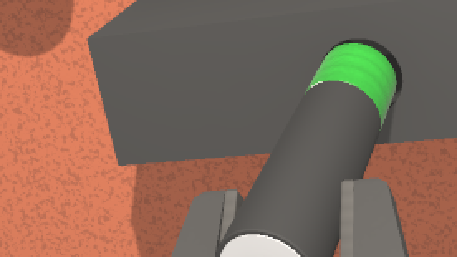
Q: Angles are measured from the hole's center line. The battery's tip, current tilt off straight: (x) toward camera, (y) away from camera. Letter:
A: x

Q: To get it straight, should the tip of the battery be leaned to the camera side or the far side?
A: Lean it 9° to the far side.

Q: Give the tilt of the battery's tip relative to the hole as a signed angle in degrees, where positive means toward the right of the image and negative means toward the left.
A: +4°

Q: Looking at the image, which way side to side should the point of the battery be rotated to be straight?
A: Left

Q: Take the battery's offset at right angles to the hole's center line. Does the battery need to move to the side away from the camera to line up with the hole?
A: Yes

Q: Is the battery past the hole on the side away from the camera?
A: No

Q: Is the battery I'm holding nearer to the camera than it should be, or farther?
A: It's nearer than it should be.
